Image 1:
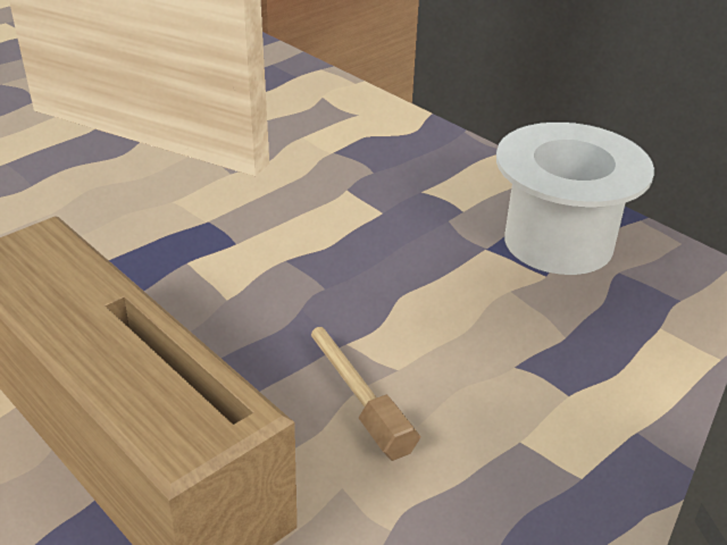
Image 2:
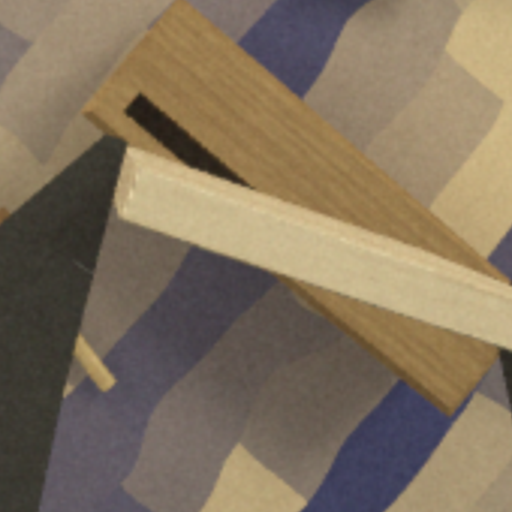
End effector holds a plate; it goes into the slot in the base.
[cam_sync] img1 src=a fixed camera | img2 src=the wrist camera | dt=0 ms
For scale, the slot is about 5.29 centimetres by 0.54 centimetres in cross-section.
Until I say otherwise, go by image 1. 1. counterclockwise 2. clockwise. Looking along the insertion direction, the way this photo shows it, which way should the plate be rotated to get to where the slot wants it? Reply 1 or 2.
2
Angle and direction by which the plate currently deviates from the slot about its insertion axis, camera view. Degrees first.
20° counterclockwise
